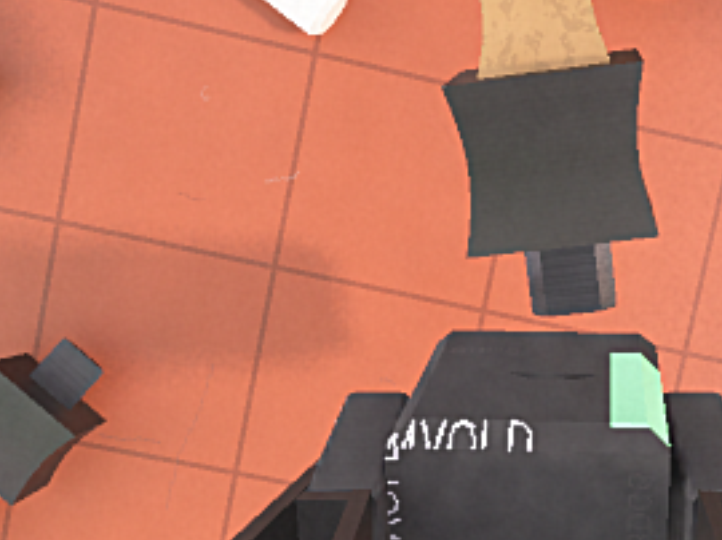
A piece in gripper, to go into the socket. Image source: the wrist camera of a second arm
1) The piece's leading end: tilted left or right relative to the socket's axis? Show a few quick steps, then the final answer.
Leading end at [574, 312]
20 mm back along its center line: [547, 80]
If it were straight, that would be at [577, 78]
The difference has a component of 30.7 px left
At about 12.14 px/mm, that's 30.7 / 12.14 = 2.5 mm
Its back end leans asin(2.5 / 20) = 7° that way, so its leading end points right
Answer: Right
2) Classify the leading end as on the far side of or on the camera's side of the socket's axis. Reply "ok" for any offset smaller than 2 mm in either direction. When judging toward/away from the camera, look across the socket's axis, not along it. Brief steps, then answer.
Leading end at [574, 312], socket at [553, 375]
Gap along the axis ≈ 11.0 mm
Pushed straight in, it lands at [573, 429]
Its miss has a component of 53.0 px towards the camera
Scale that way ≈ 3.35 px/mm
Offset = 53.0 / 3.35 = 15.8 mm
Answer: Camera's side
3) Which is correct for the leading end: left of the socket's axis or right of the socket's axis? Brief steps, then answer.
Leading end at [574, 312], socket at [553, 375]
Gap along the axis ≈ 11.0 mm
Pushed straight in, it lands at [573, 429]
Its miss has a component of 19.9 px right
Scale that way ≈ 10.23 px/mm
Offset = 19.9 / 10.23 = 1.9 mm
Answer: Right
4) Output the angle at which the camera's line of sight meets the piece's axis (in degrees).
74 deg
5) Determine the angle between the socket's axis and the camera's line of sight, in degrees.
72 deg
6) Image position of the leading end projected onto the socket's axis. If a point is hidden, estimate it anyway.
[554, 272]
